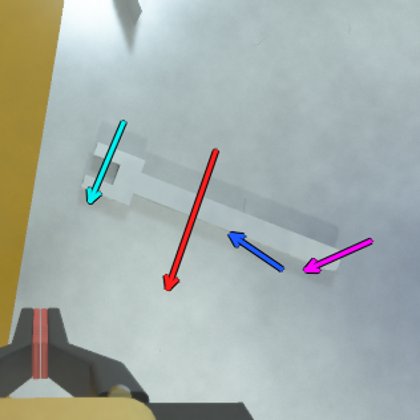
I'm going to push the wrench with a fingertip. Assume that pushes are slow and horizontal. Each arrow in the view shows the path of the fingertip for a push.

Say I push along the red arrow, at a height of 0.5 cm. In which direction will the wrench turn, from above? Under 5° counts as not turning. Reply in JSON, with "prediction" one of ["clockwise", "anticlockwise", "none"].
{"prediction": "anticlockwise"}
